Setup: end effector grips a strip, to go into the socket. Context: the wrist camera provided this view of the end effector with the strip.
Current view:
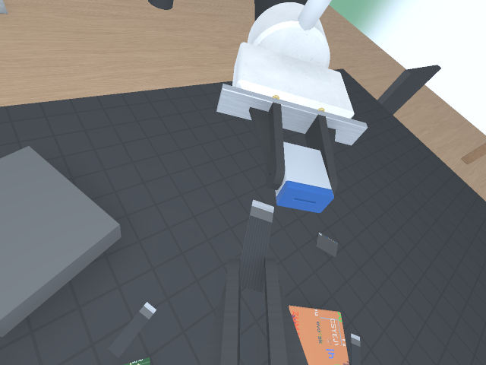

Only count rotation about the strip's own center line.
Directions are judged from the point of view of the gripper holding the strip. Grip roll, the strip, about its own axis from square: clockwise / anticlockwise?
Clockwise

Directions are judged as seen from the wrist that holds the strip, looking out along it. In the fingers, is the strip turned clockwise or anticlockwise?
Clockwise

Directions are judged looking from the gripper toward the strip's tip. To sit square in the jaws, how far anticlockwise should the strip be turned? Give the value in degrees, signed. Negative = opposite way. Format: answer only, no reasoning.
19
